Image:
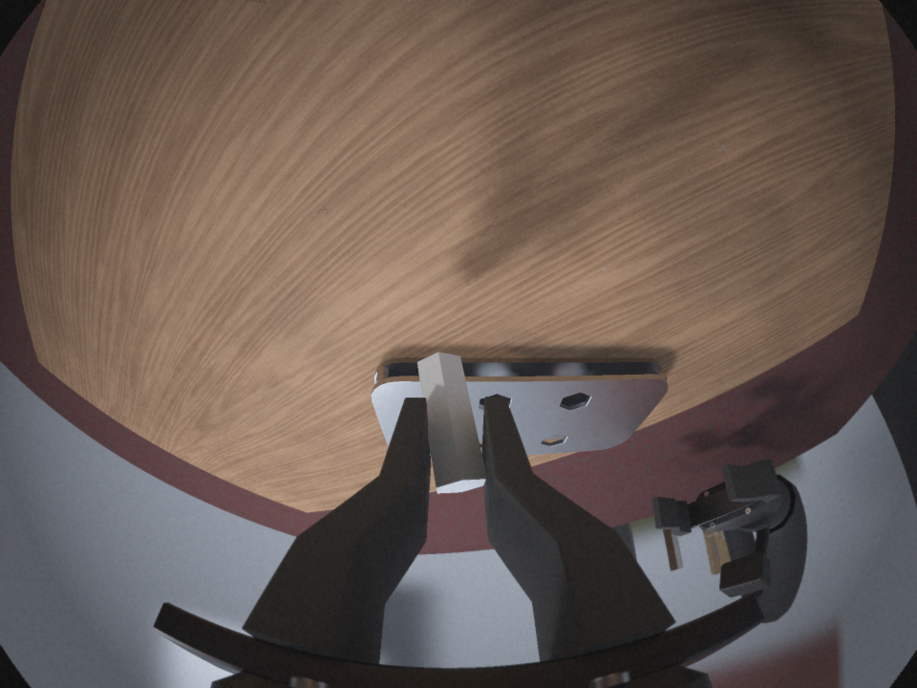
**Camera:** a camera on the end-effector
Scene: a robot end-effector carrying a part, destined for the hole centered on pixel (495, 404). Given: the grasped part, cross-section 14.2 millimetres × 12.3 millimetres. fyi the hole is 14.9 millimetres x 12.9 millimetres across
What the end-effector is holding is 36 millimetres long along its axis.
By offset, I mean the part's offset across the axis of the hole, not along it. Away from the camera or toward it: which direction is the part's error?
Toward the camera.

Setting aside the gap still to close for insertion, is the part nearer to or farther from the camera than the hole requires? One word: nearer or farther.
nearer

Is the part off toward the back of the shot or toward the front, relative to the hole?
Toward the front

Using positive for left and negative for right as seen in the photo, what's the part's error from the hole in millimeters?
+18.7 mm

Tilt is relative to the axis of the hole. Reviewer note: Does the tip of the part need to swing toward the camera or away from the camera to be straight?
The tip needs to swing 7° away from the camera.

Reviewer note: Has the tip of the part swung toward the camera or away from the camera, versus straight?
The tip has swung 7° toward the camera.

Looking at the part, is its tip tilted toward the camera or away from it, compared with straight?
toward

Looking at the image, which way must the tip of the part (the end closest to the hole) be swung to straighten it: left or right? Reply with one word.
right
